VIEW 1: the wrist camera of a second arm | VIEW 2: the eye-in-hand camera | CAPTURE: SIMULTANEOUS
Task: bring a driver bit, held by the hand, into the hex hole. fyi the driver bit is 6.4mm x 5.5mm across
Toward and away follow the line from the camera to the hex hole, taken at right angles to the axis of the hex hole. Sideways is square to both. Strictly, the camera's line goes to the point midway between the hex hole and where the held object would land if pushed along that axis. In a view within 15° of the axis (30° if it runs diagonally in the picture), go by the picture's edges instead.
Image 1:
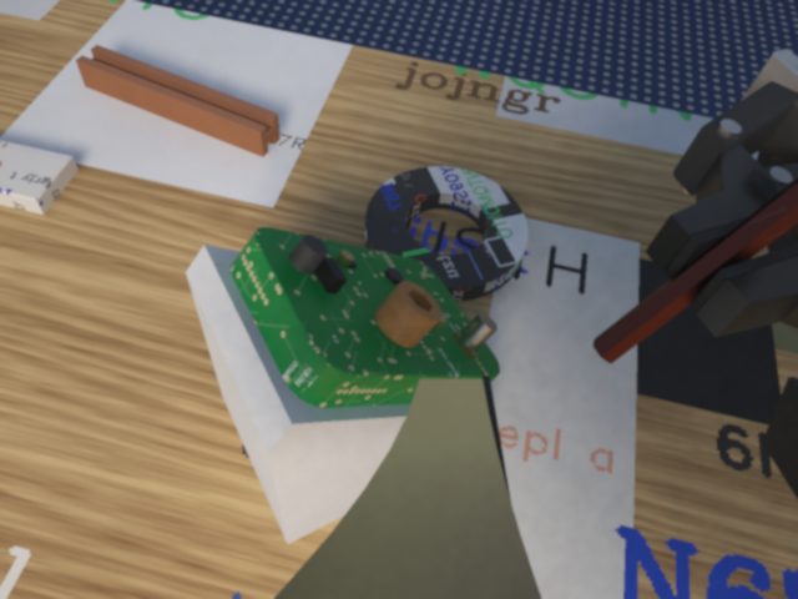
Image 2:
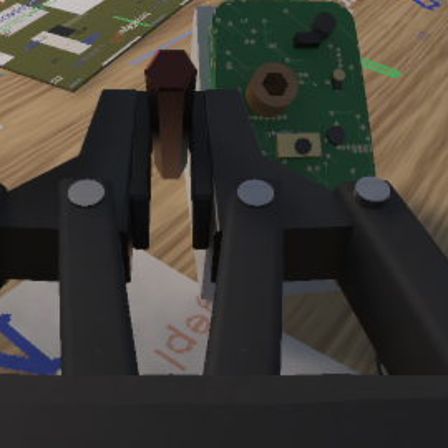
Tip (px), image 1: (601, 352)
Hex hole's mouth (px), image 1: (420, 300)
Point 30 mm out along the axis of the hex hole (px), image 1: (516, 194)
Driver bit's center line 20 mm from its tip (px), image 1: (680, 290)
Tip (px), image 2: (170, 165)
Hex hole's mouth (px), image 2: (275, 84)
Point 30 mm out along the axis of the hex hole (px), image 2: (308, 31)
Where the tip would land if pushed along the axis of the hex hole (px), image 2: (166, 181)
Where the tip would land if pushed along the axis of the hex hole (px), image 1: (547, 399)

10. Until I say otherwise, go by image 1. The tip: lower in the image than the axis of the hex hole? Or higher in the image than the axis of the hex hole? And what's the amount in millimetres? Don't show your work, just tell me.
33.9 mm lower

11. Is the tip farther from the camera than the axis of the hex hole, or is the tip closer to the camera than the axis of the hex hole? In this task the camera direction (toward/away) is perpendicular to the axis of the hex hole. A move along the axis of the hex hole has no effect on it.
Farther

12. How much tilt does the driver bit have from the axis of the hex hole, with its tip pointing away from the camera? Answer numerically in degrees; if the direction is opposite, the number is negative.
1

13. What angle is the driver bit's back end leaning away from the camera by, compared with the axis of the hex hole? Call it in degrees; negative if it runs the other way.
-1

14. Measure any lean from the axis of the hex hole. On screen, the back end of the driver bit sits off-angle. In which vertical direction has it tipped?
Down

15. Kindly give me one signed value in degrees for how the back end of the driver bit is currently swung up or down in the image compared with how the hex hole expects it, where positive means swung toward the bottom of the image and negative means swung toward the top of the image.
+4°
